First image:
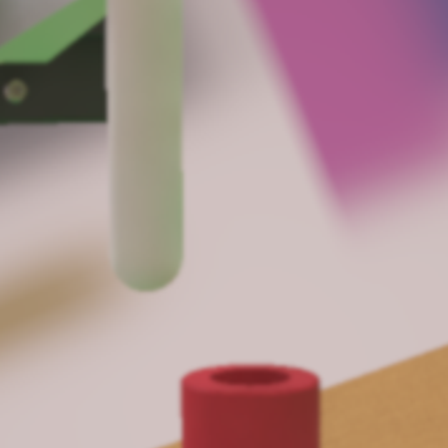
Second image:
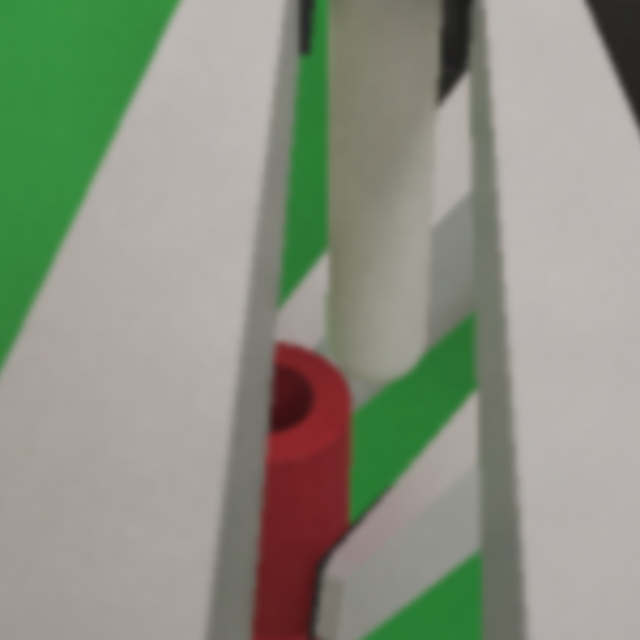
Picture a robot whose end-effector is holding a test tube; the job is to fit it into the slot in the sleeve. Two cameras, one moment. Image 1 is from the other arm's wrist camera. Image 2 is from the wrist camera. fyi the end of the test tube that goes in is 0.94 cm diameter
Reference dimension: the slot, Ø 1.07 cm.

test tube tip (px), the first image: (147, 291)
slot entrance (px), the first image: (250, 376)
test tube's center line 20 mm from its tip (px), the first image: (145, 134)
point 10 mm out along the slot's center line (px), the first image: (250, 300)
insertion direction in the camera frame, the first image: [0.00, 0.98, 0.22]
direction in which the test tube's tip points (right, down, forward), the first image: [0.00, 0.97, 0.22]
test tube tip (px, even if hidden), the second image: (375, 368)
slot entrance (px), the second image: (263, 397)
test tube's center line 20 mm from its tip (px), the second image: (380, 213)
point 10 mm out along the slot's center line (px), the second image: (261, 329)
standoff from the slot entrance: 11.2 mm
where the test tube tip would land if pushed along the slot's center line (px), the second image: (373, 445)
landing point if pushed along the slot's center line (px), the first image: (149, 377)

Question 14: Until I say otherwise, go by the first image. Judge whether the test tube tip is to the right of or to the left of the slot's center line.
left

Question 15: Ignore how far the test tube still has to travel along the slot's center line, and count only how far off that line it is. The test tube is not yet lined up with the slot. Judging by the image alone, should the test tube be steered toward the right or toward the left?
Toward the right

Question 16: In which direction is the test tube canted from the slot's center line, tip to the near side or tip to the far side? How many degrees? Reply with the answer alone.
0.2 deg to the far side

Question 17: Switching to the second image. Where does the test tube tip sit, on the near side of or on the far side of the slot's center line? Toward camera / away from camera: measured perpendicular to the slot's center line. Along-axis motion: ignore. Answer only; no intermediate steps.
near side
